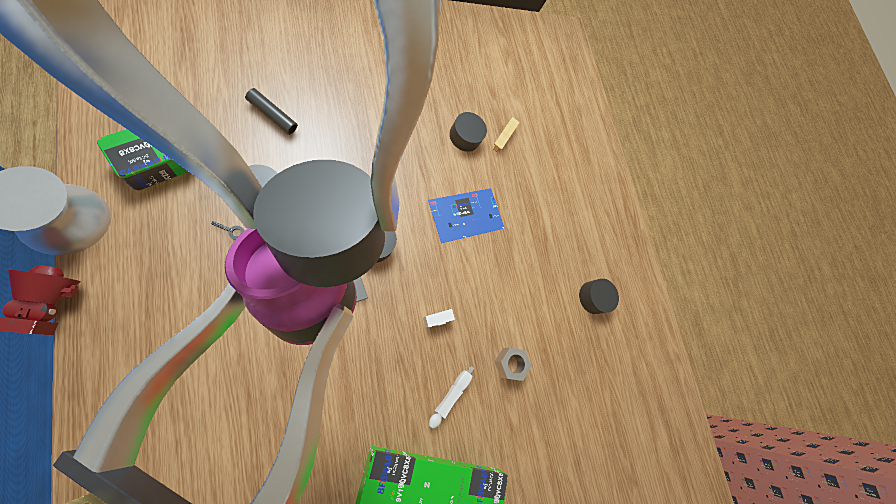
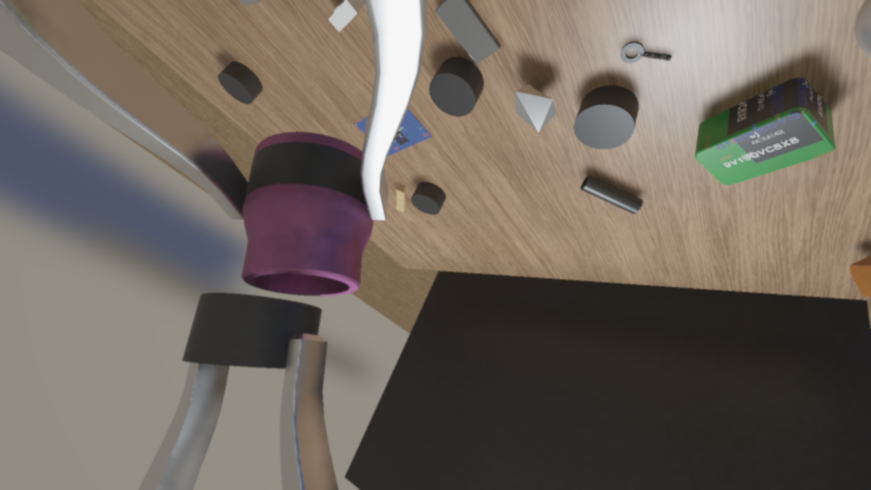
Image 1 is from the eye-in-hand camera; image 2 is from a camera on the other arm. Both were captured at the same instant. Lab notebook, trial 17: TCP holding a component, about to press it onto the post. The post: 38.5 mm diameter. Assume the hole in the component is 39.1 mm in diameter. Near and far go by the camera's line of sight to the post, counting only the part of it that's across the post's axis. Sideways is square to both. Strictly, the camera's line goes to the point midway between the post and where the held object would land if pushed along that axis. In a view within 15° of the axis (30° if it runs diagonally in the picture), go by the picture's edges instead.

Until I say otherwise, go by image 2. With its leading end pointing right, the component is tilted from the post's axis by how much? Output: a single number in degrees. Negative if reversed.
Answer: 3

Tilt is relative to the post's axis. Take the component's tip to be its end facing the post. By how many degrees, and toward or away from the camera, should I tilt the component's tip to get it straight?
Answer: 3 degrees, away from the camera.

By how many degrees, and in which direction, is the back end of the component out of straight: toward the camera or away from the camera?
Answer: 3°, away from the camera

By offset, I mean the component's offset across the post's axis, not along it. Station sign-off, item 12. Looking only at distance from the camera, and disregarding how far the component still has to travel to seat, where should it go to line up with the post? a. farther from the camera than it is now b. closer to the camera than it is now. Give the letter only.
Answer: b

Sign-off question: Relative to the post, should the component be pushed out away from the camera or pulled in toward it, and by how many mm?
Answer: In toward the camera, 19.7 mm
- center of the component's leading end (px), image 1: x=331, y=239
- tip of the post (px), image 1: x=274, y=253
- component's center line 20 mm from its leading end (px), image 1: x=320, y=207
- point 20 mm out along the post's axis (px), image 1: x=251, y=223
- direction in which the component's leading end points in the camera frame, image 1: [-0.08, 0.51, 0.85]
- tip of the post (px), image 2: x=303, y=285
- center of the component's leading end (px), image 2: x=264, y=303
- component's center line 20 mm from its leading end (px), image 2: x=252, y=358
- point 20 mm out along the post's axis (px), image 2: x=295, y=345
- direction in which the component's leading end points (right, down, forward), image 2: [0.07, -0.95, 0.31]
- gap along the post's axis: 3.8 mm
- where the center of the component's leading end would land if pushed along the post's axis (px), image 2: x=266, y=293
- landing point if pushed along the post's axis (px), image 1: x=333, y=244
